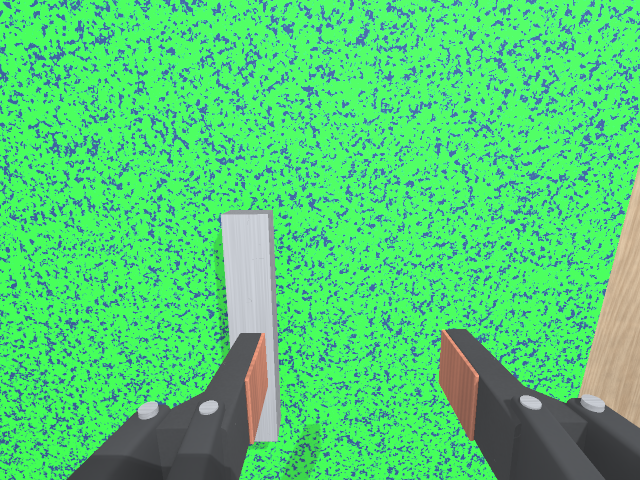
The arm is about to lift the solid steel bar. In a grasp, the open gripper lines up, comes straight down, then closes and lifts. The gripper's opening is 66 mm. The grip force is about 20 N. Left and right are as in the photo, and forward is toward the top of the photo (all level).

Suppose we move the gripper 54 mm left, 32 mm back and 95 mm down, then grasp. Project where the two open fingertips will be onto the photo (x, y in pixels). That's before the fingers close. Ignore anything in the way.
(211, 324) and (309, 322)

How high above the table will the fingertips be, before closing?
8 mm

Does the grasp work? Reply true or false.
true
